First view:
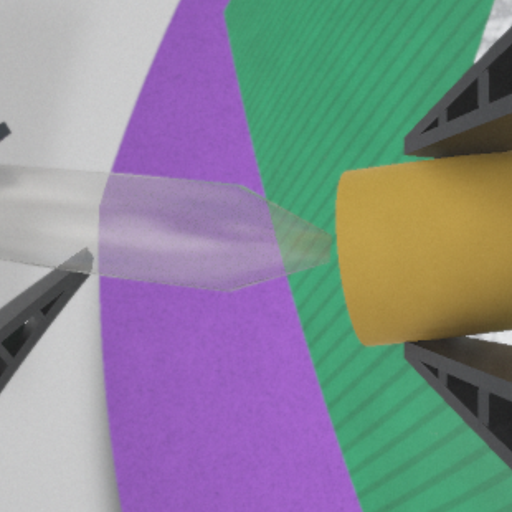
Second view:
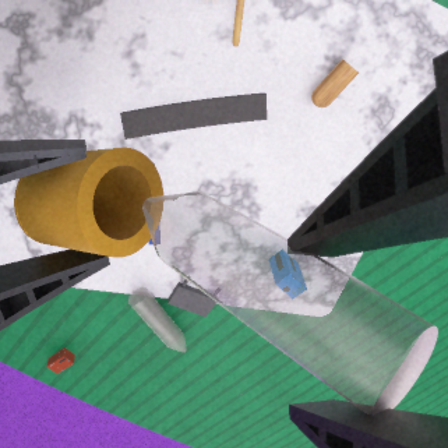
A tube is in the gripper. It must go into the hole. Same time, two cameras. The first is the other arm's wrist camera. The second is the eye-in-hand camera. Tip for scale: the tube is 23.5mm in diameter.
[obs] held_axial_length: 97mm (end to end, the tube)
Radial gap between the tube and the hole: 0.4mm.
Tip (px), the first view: (330, 248)
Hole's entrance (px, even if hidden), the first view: (358, 258)
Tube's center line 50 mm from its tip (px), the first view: (116, 225)
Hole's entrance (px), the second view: (123, 202)
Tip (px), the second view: (150, 205)
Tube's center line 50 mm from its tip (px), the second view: (254, 273)
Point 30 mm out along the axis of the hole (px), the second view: (188, 207)
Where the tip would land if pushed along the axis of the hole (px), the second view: (136, 204)
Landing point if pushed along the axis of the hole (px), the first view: (361, 244)

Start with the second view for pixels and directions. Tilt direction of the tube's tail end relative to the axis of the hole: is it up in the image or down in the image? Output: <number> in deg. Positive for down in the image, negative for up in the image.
17

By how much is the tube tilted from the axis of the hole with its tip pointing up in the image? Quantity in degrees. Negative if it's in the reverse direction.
17

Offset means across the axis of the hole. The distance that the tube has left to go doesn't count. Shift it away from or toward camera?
Toward

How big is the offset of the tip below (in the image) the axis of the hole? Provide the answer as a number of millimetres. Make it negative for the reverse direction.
0.4

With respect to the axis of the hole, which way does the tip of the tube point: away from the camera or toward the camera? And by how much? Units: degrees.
Away, 6°
